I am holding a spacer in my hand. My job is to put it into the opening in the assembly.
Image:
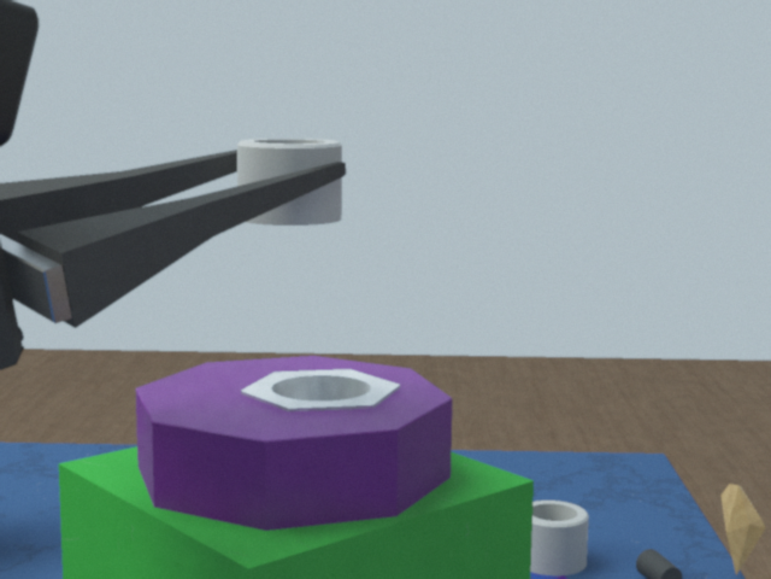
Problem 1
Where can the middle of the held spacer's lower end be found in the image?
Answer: (290, 218)
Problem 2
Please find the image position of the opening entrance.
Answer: (321, 387)
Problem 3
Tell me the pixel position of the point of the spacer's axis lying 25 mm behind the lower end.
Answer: (289, 149)
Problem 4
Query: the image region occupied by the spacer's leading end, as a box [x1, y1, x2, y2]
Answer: [238, 212, 341, 225]
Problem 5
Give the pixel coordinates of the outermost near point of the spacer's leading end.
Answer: (289, 225)
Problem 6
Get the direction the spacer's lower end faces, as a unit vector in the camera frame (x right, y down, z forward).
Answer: [-0.01, 0.98, 0.18]
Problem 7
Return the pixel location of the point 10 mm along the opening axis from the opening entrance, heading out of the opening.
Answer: (321, 362)
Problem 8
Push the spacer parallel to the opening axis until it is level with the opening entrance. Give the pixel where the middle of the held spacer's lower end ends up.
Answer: (290, 395)
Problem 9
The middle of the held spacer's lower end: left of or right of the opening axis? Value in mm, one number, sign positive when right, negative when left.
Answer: -11.6
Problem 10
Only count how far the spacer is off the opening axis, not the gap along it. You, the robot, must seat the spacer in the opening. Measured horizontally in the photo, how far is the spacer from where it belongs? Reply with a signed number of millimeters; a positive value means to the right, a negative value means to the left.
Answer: -11.6 mm
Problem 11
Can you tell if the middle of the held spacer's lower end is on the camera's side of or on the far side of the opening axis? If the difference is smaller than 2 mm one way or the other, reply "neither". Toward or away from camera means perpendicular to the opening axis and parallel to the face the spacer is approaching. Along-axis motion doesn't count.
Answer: camera's side
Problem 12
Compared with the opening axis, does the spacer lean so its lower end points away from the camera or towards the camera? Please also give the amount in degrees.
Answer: 0°
